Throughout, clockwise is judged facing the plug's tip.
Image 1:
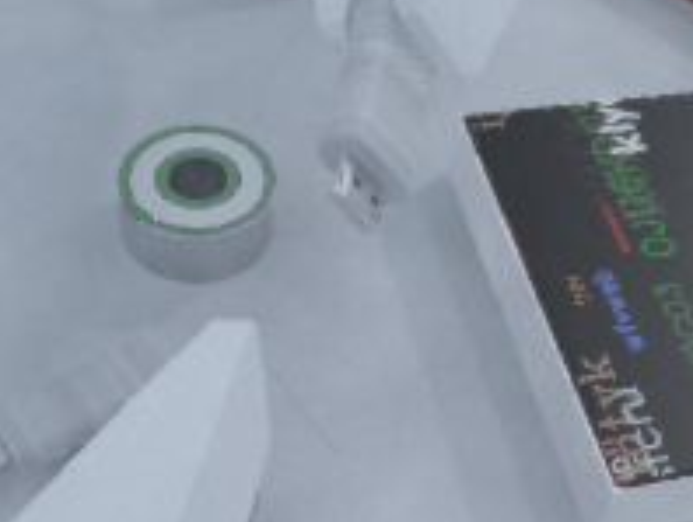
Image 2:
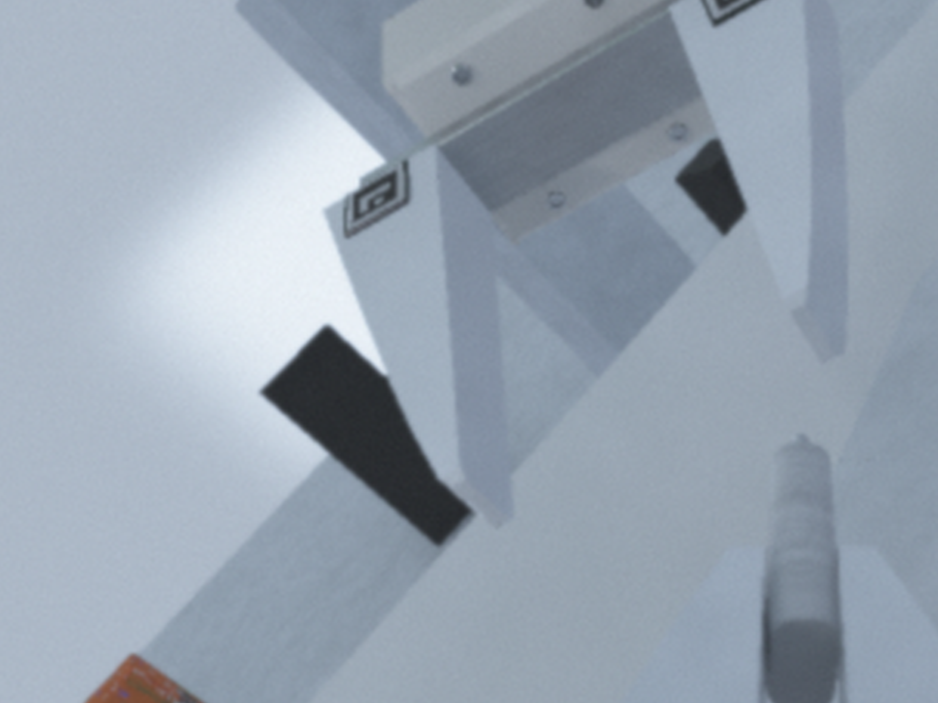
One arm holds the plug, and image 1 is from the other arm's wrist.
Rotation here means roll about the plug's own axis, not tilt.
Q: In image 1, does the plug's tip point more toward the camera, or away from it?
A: toward
